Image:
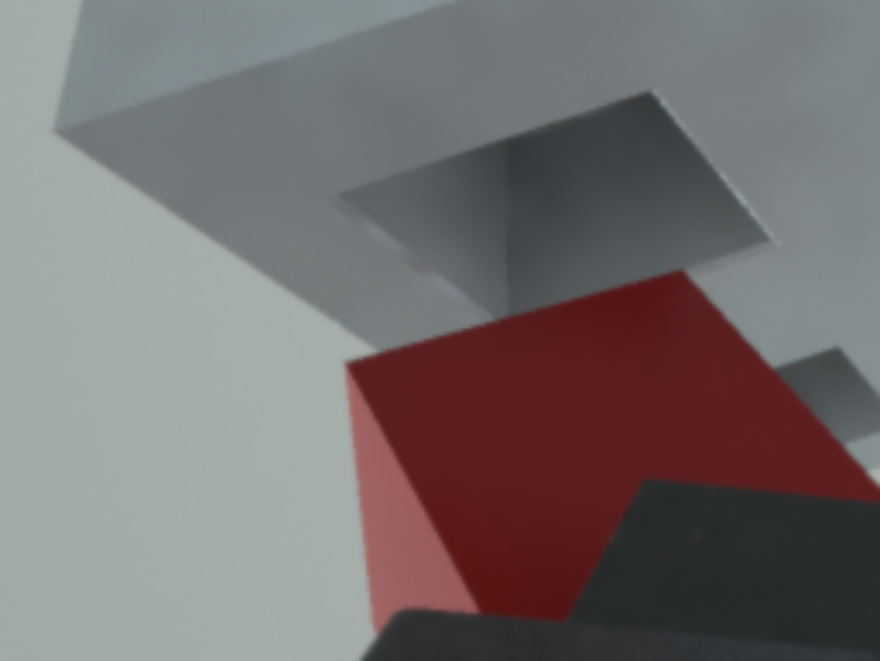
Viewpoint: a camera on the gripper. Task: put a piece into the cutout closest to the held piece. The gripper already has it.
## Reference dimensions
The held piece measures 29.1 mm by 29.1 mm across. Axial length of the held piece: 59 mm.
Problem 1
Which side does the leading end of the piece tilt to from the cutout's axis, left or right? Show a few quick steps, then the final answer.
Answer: Leading end at (531, 443)
10 mm back along its center line: (573, 506)
If it were straight, that would be at (533, 547)
The difference has a component of 41.0 px right
At about 12.35 px/mm, that's 41.0 / 12.35 = 3.3 mm
Its tail end leans asin(3.3 / 10) = 19° that way, so its leading end points left
Answer: left
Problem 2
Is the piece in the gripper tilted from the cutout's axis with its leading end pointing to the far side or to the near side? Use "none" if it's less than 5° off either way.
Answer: far side
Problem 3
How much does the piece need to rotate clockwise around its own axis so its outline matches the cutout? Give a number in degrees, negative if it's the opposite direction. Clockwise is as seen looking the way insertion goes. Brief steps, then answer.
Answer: Across its leading end, its midline runs from (359, 501) to (681, 393)
Matched to the cutout, that would run from (391, 558) to (661, 337)
So it's rolled about 31° clockwise
Answer: -31
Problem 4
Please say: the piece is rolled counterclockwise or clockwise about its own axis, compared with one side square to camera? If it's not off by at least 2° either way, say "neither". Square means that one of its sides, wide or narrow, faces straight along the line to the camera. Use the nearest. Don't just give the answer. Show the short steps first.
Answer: Across its leading end, its midline runs from (359, 501) to (681, 393)
Square to the camera, that would run from (376, 544) to (672, 352)
So it's rolled about 21° clockwise
Answer: clockwise
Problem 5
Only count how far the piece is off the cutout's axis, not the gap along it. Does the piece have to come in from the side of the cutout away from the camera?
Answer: Yes
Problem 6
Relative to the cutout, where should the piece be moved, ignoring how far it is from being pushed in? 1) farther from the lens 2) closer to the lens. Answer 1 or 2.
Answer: 2
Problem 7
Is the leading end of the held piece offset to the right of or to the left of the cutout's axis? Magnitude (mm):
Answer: left, 4.3 mm
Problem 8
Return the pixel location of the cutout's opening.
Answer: (573, 225)
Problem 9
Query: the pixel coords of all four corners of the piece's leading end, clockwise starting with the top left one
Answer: (344, 362), (682, 269), (681, 508), (372, 628)
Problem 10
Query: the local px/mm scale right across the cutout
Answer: 10.5
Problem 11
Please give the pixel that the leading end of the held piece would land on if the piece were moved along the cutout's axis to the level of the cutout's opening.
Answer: (528, 237)
